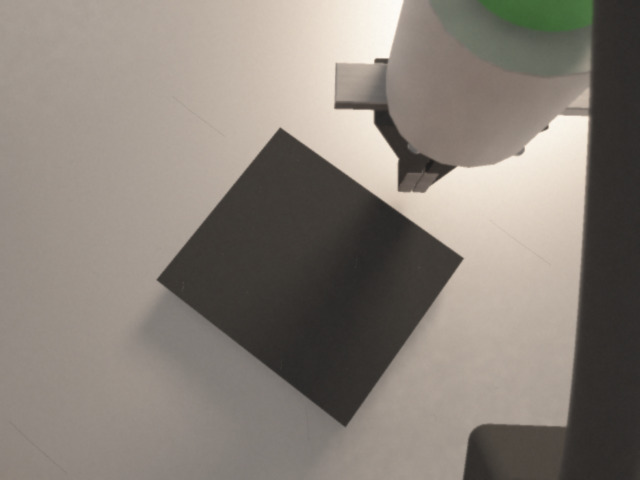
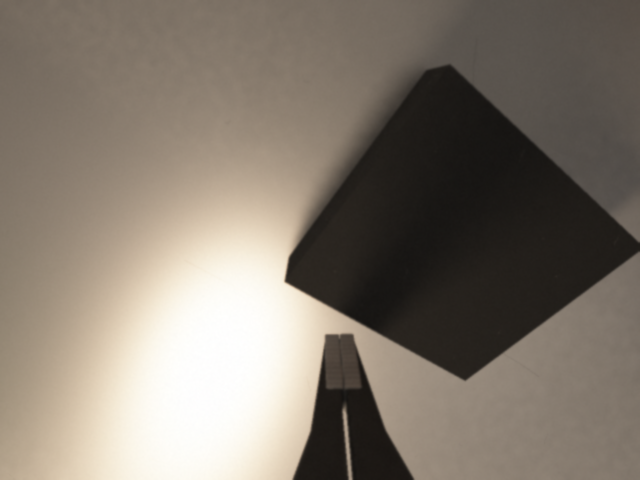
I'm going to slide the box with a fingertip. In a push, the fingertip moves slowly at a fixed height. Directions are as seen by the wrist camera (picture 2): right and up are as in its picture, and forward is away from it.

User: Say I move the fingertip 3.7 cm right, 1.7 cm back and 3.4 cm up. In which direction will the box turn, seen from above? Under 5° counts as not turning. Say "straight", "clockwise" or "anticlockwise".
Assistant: straight
